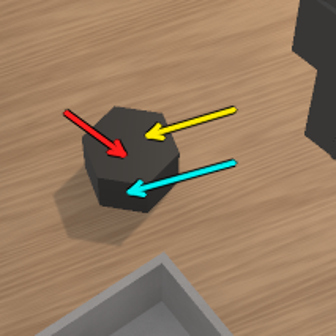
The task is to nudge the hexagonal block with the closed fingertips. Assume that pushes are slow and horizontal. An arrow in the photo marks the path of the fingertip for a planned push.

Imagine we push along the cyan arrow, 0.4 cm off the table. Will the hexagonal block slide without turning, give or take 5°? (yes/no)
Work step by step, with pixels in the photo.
The push goes from [233, 162] to [129, 191].
In the photo, it goes mostly left.
The center of mass is at [131, 159]. Projected to the push's height, it's at [131, 170].
The push's line passes below the center of mass.
Pushing left, below the center of mass, turns it clockwise.
Answer: no
